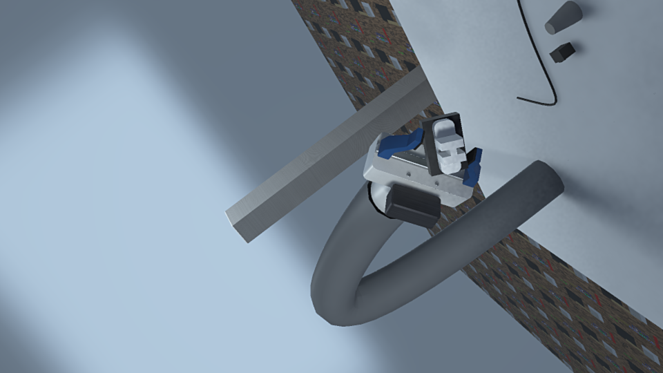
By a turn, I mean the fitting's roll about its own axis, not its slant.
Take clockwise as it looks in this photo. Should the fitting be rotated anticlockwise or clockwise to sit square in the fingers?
clockwise

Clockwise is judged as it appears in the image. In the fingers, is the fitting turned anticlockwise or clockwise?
anticlockwise
